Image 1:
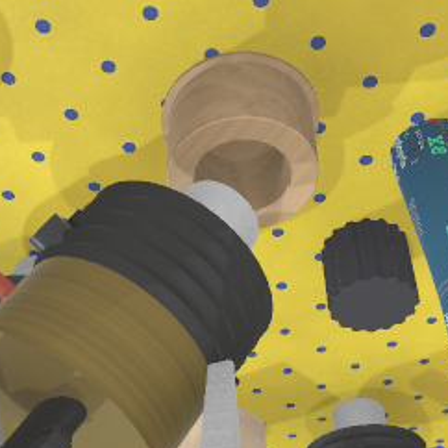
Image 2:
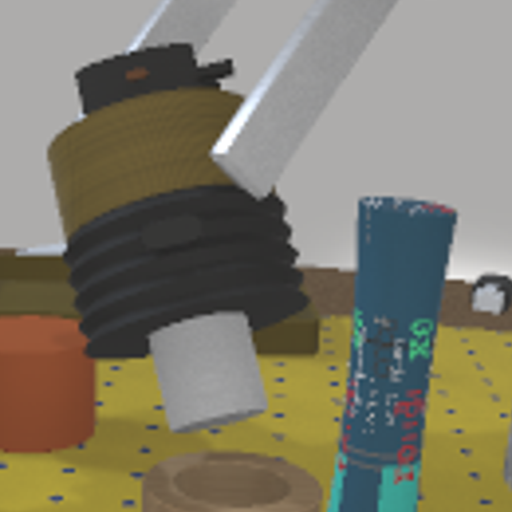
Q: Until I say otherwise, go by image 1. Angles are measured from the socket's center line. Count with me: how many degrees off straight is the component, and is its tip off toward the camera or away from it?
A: 2.6 degrees, away from the camera.
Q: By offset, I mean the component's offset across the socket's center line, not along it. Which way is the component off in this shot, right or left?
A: It's off to the left.
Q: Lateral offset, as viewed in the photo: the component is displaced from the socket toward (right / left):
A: Left
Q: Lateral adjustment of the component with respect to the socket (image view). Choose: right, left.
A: Right
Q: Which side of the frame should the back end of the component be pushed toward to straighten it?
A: Right
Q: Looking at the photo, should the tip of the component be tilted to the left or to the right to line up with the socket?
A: To the left.
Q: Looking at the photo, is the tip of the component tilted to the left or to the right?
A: To the right.
